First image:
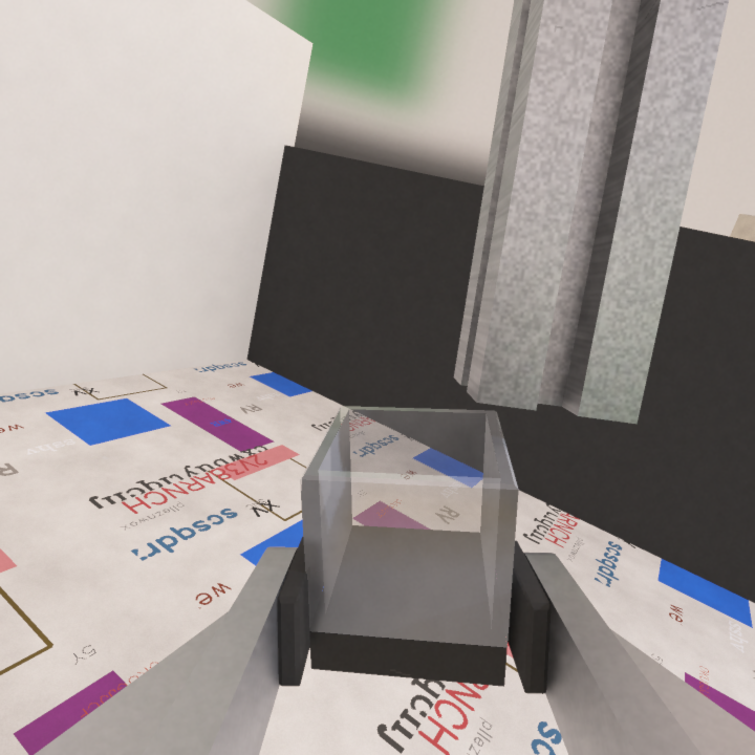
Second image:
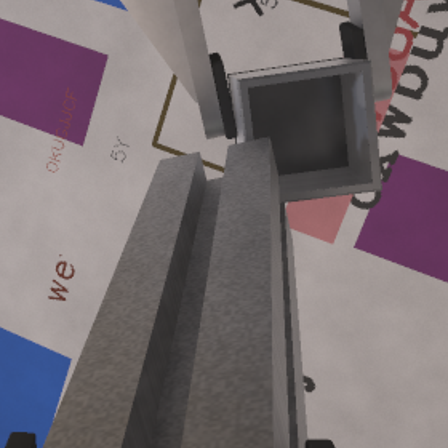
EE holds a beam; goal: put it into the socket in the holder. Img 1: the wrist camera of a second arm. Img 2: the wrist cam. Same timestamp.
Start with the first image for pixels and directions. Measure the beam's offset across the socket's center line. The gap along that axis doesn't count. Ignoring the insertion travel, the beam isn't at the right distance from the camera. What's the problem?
It's too far from the camera.

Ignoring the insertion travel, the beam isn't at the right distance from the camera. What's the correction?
Bring it closer to the camera.

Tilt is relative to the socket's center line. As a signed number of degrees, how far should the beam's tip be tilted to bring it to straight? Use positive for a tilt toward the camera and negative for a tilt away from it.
-9°

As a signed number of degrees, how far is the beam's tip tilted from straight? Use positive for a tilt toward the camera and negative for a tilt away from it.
+9°

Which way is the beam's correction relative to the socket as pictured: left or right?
Left

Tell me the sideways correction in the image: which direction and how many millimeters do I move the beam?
Left, 15.8 mm

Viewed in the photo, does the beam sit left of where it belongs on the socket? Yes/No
No

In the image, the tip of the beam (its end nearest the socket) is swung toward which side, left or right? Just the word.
left

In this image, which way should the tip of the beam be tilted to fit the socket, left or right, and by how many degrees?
Right, 7 degrees

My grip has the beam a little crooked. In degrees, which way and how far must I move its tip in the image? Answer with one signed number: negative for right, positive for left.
-7°
